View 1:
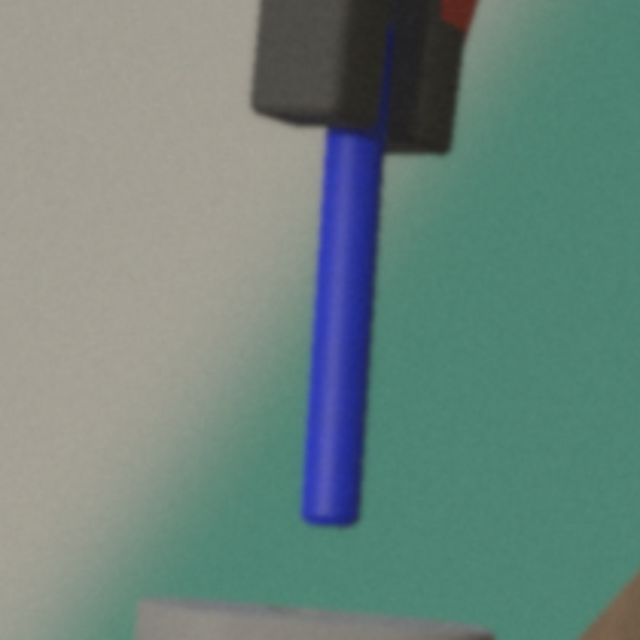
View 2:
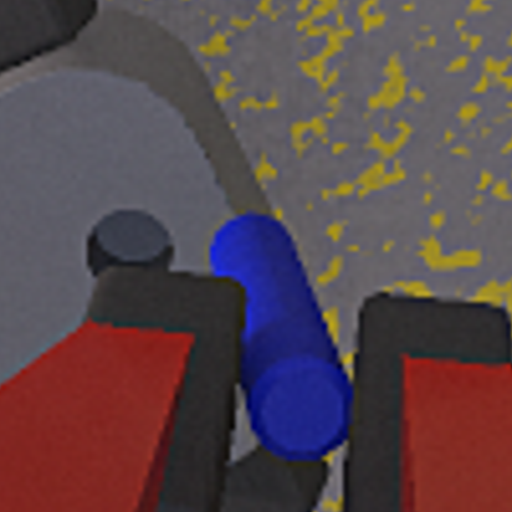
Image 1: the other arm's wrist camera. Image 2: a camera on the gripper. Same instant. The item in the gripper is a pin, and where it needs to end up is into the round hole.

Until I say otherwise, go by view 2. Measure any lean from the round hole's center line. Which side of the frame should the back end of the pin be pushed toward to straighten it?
Left

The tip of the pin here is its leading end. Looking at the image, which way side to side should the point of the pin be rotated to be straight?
Right

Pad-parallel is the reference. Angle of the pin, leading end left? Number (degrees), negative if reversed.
6

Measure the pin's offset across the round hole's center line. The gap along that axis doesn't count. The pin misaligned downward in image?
No

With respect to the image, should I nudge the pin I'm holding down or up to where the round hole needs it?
down

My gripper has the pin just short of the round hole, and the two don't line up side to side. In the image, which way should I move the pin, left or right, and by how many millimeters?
Left, 7.5 mm

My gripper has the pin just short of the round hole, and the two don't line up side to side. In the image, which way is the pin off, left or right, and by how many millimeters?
Right, 7.5 mm

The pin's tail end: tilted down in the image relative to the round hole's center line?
No
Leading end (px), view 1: (330, 525)
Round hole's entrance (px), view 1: (299, 611)
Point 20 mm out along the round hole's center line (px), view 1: (321, 356)
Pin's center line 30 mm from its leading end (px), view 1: (354, 160)
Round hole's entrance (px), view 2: (129, 252)
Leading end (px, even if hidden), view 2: (252, 253)
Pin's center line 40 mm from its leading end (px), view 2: (301, 407)
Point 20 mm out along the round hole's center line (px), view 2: (117, 335)
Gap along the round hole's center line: 7.0 mm
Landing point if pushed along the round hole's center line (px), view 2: (251, 227)
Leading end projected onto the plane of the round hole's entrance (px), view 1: (322, 609)
